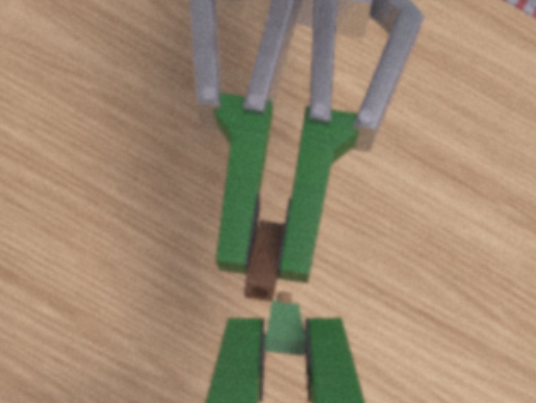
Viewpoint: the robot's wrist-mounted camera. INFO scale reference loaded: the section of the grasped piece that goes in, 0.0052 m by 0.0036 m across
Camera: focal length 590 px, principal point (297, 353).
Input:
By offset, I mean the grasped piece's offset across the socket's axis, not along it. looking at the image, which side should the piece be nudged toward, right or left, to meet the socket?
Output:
left
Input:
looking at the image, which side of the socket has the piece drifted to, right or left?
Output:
right
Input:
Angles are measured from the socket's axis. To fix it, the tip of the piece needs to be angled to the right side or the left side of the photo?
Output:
It needs to be angled to the right side.
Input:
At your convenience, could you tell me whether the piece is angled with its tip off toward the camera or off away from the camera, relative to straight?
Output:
Away
